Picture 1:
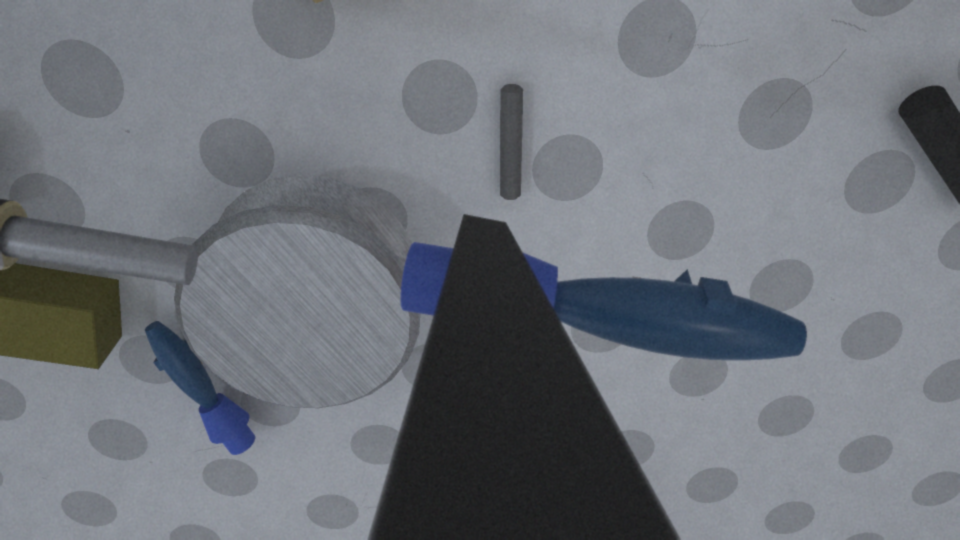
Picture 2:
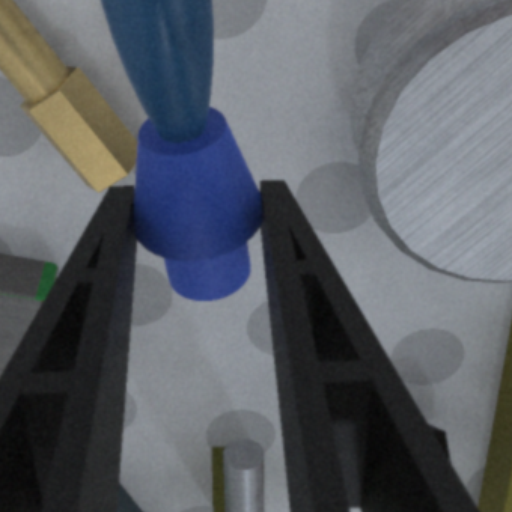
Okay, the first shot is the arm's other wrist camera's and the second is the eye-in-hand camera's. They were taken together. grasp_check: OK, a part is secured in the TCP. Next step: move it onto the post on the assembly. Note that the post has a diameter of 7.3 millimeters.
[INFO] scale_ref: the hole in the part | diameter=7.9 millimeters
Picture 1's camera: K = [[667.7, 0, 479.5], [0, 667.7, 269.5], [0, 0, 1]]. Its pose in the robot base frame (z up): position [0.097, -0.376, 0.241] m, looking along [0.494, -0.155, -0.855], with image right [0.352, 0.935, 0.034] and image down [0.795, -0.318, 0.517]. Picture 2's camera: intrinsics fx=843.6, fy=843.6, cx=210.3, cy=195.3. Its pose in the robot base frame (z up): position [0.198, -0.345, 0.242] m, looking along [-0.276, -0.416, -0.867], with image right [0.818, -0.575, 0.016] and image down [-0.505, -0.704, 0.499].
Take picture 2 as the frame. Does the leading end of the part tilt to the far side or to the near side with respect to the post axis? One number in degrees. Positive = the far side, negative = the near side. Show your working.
If it were straight, the part would be seen about 55° from end-on
It's seen about 46° from end-on
Its rear end leans 55 - 46 = 9° to the near side, so its leading end points to the far side
Answer: 9
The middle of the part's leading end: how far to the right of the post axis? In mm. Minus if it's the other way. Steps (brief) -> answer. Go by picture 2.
Leading end at [209, 272], post at [243, 454]
Gap along the axis ≈ 38.8 mm
Pushed straight on, it lands at [217, 449]
Its miss has a component of 26.2 px left
Scale that way ≈ 5.59 px/mm
Offset = 26.2 / 5.59 = 4.7 mm
Answer: -4.7
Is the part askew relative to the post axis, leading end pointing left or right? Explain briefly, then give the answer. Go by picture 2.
Leading end at [209, 272]
30 mm back along its center line: [179, 112]
If it were straight, that would be at [202, 95]
The difference has a component of 22.6 px left
At about 7.31 px/mm, that's 22.6 / 7.31 = 3.1 mm
Its rear end leans asin(3.1 / 30) = 6° that way, so its leading end points right
Answer: Right
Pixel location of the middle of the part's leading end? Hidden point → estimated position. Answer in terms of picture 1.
[407, 276]
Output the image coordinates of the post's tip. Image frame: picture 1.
[191, 265]
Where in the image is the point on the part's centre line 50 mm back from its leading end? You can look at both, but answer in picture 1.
[673, 318]
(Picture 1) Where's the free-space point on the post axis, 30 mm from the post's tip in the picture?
[356, 292]
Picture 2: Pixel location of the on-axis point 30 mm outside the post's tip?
[240, 320]
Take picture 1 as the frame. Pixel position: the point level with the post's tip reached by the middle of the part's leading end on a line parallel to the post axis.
[193, 240]
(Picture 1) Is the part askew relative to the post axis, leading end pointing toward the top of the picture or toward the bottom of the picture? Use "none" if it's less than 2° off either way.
none
